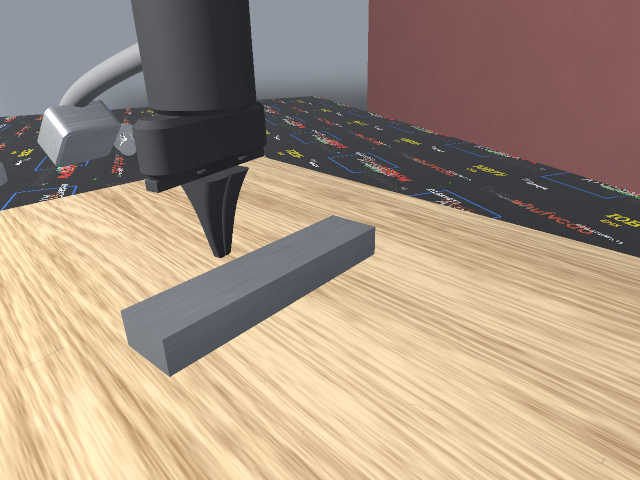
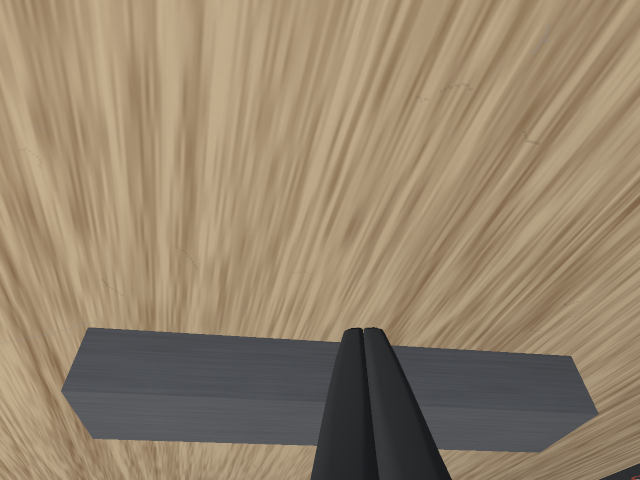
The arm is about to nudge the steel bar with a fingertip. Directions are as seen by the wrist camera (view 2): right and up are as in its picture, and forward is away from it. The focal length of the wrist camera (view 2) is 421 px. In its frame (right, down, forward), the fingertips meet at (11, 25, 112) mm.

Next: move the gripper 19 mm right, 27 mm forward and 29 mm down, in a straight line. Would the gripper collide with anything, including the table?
Yes.

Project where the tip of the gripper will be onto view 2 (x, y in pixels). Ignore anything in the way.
(413, 404)
